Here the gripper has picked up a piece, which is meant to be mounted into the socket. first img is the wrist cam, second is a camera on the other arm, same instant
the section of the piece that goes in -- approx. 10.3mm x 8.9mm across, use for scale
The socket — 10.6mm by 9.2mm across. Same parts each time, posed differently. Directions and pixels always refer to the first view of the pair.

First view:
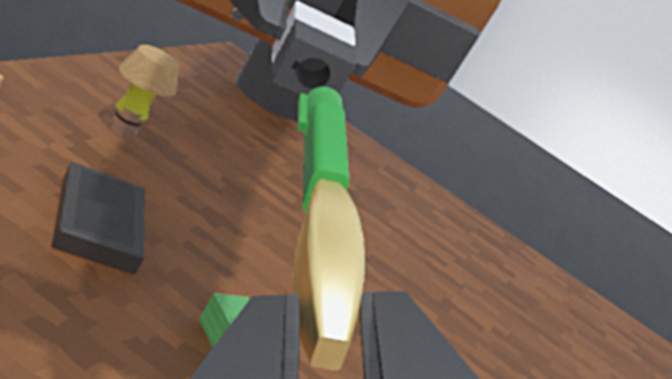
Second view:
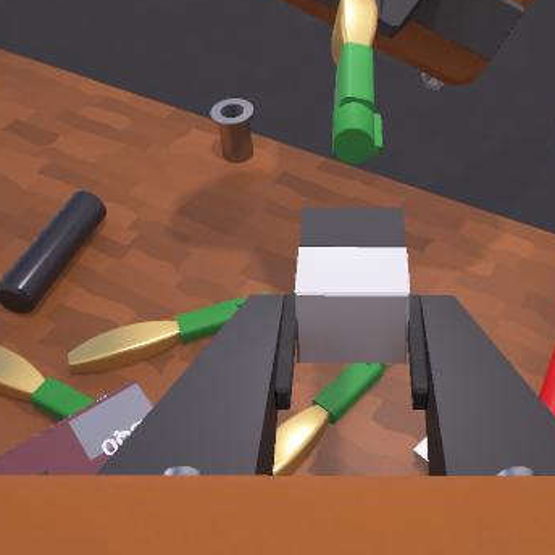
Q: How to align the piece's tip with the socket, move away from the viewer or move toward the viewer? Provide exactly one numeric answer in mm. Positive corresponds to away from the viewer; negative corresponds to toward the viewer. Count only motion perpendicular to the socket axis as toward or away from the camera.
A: +4.6
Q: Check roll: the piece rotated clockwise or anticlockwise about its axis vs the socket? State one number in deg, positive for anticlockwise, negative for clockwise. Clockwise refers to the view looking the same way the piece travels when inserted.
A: +12
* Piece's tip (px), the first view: [323, 102]
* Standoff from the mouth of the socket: 25.1 mm

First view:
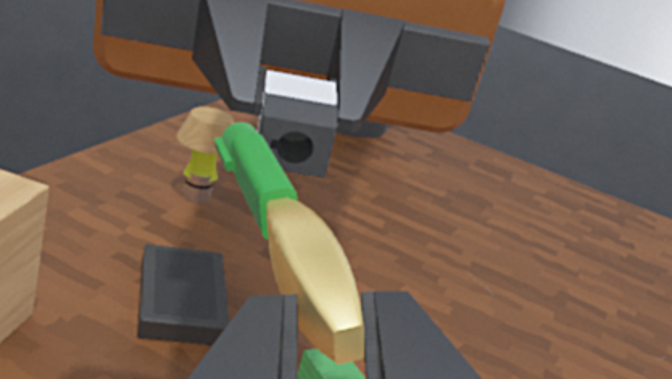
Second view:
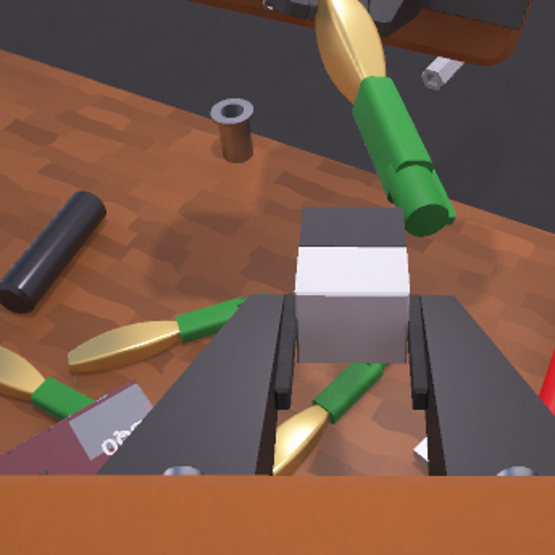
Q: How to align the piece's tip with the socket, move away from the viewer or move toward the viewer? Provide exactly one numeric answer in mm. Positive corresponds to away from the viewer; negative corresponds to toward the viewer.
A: +3.3
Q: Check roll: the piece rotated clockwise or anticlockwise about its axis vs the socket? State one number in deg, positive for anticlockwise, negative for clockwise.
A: +13
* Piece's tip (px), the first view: [239, 138]
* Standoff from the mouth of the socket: 3.5 mm
